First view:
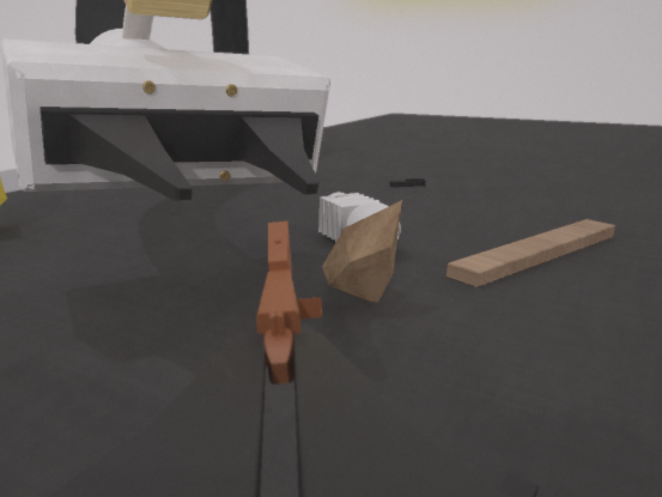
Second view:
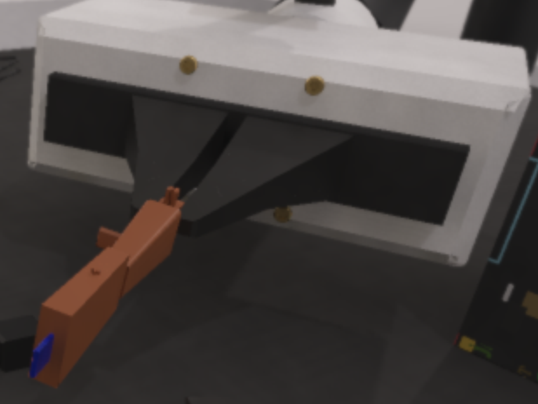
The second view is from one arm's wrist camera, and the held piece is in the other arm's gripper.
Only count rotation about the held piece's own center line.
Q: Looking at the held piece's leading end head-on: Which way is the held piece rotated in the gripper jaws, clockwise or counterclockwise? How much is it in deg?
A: Clockwise, 5.4°

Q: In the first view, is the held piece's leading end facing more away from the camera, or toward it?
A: Away

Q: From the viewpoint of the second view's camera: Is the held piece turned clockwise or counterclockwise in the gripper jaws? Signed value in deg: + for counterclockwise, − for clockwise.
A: -5.4

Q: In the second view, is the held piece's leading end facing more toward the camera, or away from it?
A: Toward
